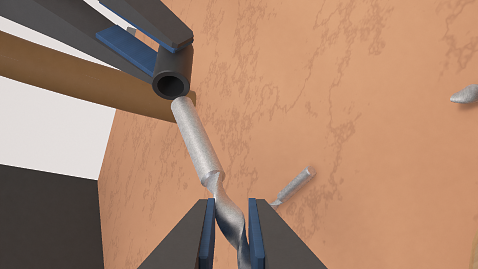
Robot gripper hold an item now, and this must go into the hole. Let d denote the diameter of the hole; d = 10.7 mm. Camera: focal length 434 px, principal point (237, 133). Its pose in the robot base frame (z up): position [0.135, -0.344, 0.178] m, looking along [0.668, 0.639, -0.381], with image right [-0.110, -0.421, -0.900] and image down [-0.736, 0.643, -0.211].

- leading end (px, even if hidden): (181, 103)
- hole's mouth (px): (170, 86)
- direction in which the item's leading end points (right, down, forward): [-0.35, -0.66, 0.67]
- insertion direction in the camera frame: [-0.01, -0.71, 0.71]
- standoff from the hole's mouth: 1.4 mm
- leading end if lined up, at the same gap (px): (170, 88)
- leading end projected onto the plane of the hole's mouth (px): (181, 101)

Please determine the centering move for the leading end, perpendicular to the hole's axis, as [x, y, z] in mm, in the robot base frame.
[0.7, -5.8, 6.5]

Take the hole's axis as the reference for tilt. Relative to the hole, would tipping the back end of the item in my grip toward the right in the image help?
No

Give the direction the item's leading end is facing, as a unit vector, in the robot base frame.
[0.97, 0.15, 0.20]

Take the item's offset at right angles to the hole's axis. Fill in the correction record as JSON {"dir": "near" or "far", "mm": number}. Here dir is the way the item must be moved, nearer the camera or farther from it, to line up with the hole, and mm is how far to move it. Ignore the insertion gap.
{"dir": "near", "mm": 7.2}

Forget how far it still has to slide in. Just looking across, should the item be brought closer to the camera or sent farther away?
closer

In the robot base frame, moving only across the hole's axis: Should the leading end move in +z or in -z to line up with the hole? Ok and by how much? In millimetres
+z, 6.5 mm

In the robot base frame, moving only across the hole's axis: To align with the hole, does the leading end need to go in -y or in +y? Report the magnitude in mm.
-y, 5.8 mm

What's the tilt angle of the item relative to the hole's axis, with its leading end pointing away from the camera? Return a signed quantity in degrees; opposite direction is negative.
5

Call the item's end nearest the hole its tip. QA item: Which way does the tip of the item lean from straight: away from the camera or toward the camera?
The tip leans 5° away from the camera.

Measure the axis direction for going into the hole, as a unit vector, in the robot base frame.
[0.99, 0.00, -0.11]
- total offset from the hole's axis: 8.8 mm
